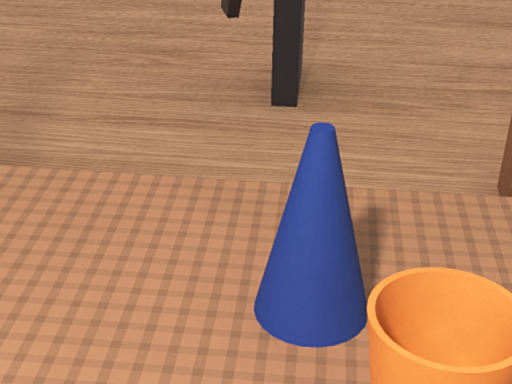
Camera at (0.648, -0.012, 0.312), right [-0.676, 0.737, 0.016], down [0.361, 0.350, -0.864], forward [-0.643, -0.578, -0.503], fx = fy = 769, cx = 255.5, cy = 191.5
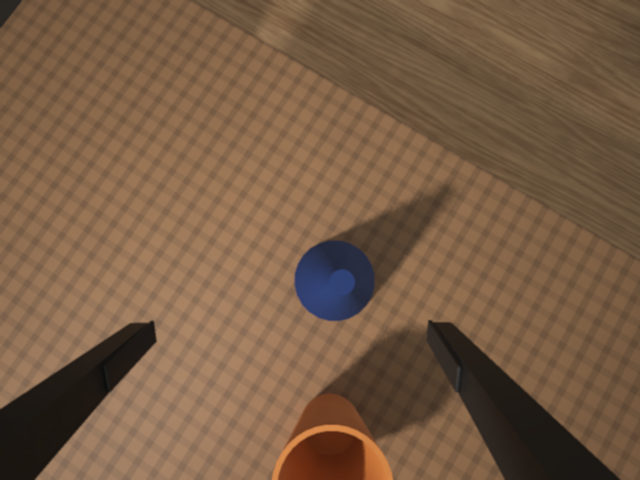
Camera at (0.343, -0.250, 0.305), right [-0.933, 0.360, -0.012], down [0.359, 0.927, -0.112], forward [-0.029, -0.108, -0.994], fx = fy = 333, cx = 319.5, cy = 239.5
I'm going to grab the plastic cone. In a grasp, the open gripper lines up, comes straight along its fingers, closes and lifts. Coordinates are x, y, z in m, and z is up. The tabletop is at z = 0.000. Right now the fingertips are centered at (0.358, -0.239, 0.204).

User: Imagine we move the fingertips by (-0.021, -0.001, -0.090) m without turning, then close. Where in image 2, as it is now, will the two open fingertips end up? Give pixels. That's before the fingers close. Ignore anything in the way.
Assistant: (269, 289) and (412, 289)

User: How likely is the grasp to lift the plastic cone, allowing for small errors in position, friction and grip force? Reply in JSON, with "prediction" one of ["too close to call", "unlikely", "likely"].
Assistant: {"prediction": "likely"}

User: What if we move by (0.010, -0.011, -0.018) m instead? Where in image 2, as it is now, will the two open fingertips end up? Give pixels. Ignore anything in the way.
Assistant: (146, 302) and (372, 302)

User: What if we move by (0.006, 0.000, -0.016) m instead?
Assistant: (161, 330) and (395, 329)

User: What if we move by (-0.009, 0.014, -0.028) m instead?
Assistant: (227, 346) and (441, 346)

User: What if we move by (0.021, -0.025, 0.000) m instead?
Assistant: (67, 278) and (331, 277)
